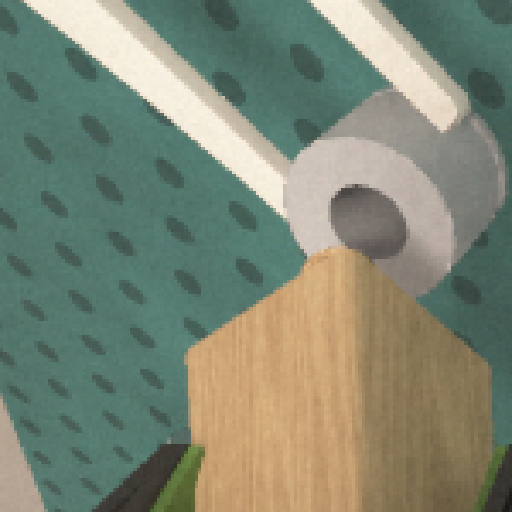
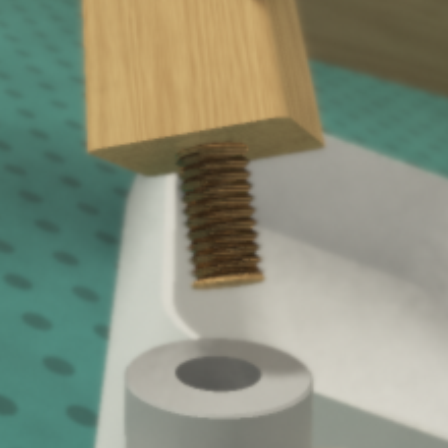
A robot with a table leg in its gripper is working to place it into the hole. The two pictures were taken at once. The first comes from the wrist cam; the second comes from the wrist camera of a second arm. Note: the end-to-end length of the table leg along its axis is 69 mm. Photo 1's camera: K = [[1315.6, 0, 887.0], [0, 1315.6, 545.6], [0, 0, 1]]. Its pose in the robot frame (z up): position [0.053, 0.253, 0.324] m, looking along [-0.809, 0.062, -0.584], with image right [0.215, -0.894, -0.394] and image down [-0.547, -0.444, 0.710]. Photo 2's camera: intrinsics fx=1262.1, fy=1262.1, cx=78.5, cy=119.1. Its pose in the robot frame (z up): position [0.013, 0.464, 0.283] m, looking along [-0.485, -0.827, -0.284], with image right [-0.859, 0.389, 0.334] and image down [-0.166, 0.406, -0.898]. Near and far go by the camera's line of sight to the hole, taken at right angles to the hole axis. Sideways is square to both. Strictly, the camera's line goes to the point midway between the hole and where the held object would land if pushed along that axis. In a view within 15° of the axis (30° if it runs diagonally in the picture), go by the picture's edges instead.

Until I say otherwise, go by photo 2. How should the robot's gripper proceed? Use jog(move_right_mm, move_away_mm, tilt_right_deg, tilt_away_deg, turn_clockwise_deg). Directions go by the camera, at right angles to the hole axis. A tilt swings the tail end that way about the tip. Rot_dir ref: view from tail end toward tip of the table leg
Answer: jog(-1.3, -2.2, 8, -25, 0)
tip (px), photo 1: (341, 275)
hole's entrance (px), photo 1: (368, 223)
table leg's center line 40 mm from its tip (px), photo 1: (350, 491)
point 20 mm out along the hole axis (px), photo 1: (302, 287)
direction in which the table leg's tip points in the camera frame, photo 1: [-0.28, -0.75, 0.60]
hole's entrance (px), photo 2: (218, 373)
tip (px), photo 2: (228, 285)
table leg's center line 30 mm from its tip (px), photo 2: (200, 61)
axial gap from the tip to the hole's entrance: 11 mm
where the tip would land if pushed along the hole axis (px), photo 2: (228, 366)
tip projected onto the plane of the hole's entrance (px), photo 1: (376, 240)
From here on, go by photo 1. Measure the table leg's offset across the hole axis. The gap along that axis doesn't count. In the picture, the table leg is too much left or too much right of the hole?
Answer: Too much right
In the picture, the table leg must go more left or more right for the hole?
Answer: More left
